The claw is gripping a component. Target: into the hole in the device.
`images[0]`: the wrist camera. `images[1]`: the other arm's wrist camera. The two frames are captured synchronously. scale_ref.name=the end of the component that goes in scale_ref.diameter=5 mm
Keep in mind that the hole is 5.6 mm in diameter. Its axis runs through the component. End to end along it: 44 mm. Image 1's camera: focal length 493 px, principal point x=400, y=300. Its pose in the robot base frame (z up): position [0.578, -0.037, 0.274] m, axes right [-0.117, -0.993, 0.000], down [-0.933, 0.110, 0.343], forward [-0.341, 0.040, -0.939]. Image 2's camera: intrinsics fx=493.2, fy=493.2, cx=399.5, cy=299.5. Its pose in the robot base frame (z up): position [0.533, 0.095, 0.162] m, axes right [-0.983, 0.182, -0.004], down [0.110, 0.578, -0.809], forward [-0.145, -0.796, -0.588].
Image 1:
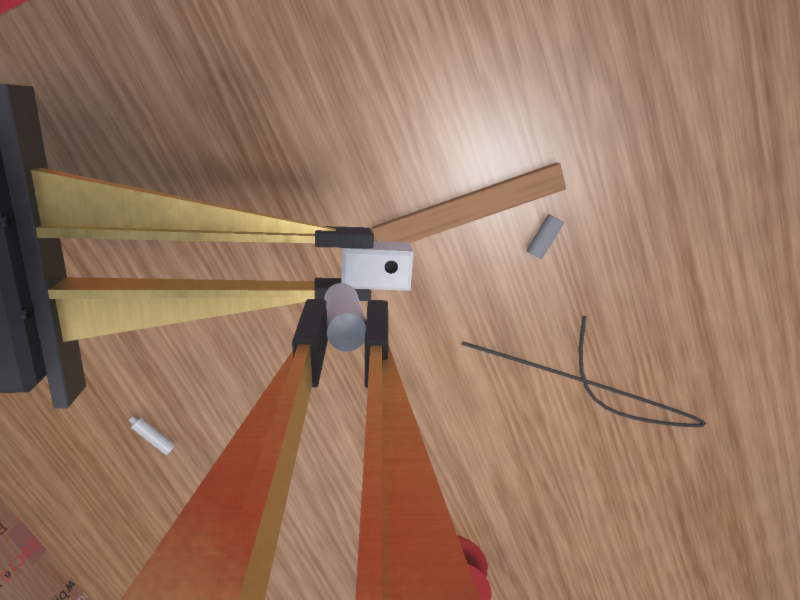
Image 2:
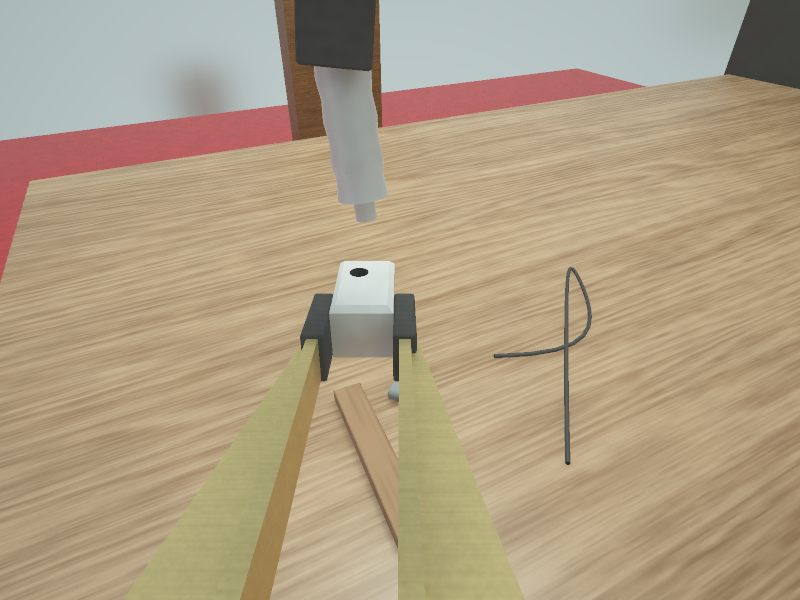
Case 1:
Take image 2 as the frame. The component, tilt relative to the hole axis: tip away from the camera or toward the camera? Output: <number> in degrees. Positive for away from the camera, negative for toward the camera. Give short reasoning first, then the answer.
Tip at x=366, y=219
30 mm back along its center line: x=344, y=80
If it were straight, that would be at x=361, y=80
The difference has a component of 1.6 px away from the camera
At about 0.68 px/mm, that's 1.6 / 0.68 = 2.4 mm
Its back end leans asin(2.4 / 30) = 5° that way, so its tip points toward the camera
Final answer: -5
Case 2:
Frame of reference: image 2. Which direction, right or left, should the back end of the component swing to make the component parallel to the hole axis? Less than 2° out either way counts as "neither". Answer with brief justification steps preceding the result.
Tip at x=366, y=219
30 mm back along its center line: x=344, y=80
If it were straight, that would be at x=361, y=80
The difference has a component of 17.5 px left
At about 4.9 px/mm, that's 17.5 / 4.9 = 3.6 mm
Its back end leans asin(3.6 / 30) = 7° that way, so its tip points right
Final answer: Right
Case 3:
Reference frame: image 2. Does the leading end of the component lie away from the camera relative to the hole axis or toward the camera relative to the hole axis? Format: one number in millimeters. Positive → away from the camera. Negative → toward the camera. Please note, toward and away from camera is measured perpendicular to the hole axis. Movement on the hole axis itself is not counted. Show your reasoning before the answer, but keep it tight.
Image 2: tip at x=366, y=219, hole at x=359, y=272
Image 1: tip at x=340, y=296, hole at x=391, y=267
Let g be the gap along the axis, d the offset away from image 2's camera, and s the offset to the right in image 2
s ≈ 2.6 mm
In image 2 it looks 12.4 mm out along the axis: 0.88 g + 0.47 d = 12.4
In image 1 it looks -19.8 mm across the axis (right is positive): 0.98 d - 0.19 s = -19.8
Solving: g = 24.6 mm, d = -19.7 mm
Final answer: -19.7
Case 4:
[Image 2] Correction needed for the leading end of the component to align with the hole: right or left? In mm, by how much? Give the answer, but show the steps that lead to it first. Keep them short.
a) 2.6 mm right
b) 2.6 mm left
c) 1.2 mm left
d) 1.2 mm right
Tip at x=366, y=219, hole at x=359, y=272
Gap along the axis ≈ 24.5 mm
Pushed straight in, it lands at x=370, y=307
Its miss has a component of 9.4 px right
Scale that way ≈ 3.62 px/mm
Offset = 9.4 / 3.62 = 2.6 mm
Final answer: b
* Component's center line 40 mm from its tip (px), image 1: x=346, y=328
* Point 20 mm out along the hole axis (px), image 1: x=394, y=282
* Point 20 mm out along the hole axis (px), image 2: x=355, y=207
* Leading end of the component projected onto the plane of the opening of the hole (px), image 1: x=342, y=275
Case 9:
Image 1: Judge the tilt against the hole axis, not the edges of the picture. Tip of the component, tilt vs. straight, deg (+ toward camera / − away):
-7°
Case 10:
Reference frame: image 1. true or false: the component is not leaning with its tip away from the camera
false
